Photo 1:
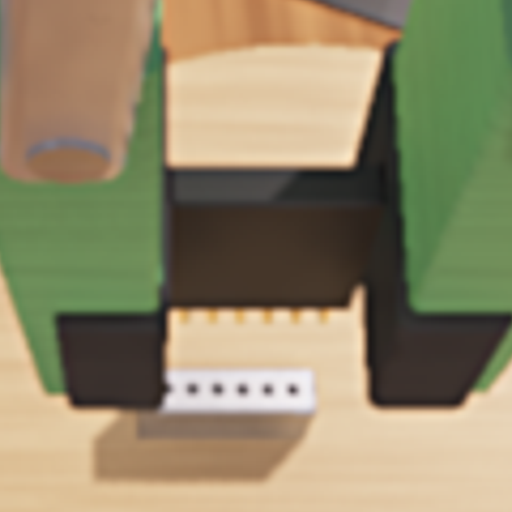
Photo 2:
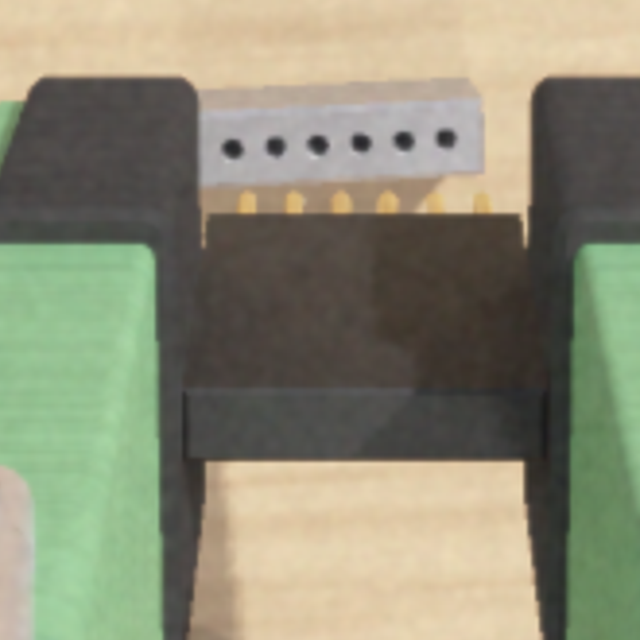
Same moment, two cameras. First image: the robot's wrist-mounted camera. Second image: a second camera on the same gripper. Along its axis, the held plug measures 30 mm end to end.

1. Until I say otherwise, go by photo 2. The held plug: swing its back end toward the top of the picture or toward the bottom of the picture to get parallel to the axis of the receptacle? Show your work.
Leading end at (364, 200)
30 mm back along its center line: (364, 422)
If it were straight, that would be at (428, 347)
The difference has a component of 75.4 px toward the bottom of the picture
At about 21.79 px/mm, that's 75.4 / 21.79 = 3.5 mm
Its back end leans asin(3.5 / 30) = 7° that way, so its leading end points toward the top of the picture
=> Up
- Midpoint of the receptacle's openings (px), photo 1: (230, 389)
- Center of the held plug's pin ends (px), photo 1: (253, 319)
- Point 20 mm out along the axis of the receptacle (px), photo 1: (260, 298)
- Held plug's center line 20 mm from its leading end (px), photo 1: (267, 236)
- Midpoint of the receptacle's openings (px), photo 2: (340, 145)
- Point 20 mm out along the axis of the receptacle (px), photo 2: (372, 220)
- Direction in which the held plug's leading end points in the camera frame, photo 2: [0.00, -0.27, 0.96]
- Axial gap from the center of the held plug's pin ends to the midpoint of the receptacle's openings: 15.7 mm
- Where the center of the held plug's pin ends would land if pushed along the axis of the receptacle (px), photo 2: (339, 143)
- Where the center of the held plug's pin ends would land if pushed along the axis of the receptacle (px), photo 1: (230, 388)
